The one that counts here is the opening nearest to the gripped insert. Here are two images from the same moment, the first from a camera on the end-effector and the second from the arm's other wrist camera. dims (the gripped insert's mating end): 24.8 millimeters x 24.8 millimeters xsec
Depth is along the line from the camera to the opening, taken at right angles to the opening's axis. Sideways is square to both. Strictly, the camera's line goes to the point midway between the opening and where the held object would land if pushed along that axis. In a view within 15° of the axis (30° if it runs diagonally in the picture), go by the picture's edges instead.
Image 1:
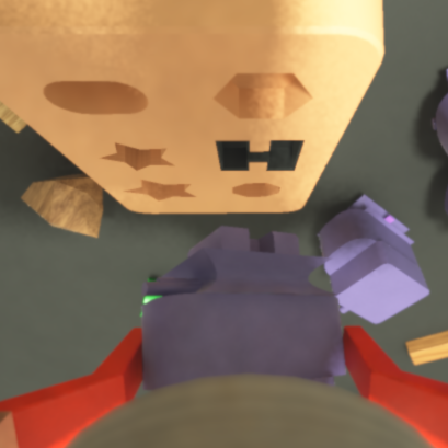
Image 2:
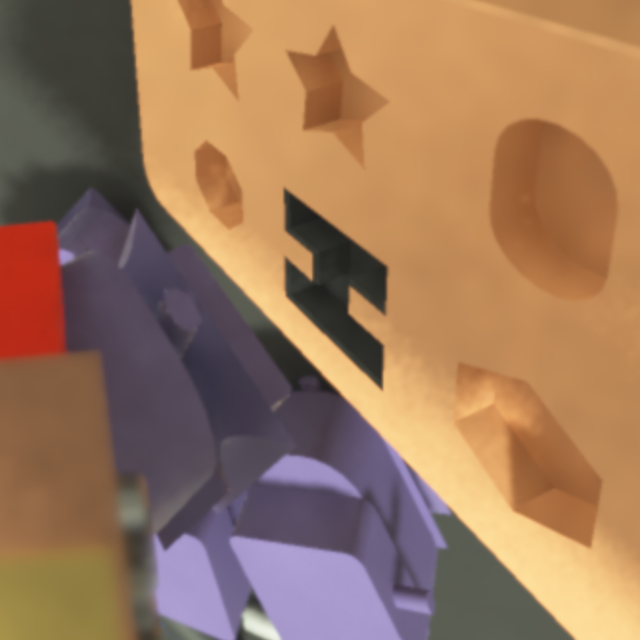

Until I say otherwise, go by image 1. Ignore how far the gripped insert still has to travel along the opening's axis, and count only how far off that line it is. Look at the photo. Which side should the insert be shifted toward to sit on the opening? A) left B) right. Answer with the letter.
B
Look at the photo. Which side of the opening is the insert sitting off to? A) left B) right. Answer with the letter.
A
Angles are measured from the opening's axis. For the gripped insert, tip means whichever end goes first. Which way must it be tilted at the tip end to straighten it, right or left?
right
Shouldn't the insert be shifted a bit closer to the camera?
No
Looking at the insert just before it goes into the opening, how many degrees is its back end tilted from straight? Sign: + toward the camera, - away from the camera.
+7°
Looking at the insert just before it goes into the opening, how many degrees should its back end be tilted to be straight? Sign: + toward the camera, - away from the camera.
-7°
